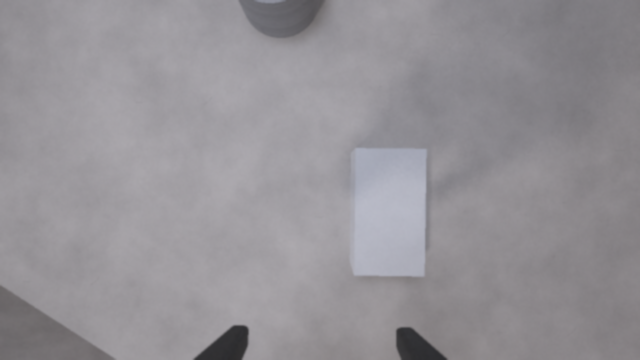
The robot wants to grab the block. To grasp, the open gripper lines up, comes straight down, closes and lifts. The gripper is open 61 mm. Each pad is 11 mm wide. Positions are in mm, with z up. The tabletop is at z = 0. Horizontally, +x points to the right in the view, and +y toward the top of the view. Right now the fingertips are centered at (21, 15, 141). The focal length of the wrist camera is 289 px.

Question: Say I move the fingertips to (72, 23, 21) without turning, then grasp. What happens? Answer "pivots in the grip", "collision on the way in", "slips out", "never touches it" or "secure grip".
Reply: secure grip

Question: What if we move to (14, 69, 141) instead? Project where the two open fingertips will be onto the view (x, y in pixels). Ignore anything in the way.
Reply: (231, 204) and (379, 206)

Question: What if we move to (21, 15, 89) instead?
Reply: (271, 288) and (374, 289)

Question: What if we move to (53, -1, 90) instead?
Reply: (325, 314) and (429, 316)
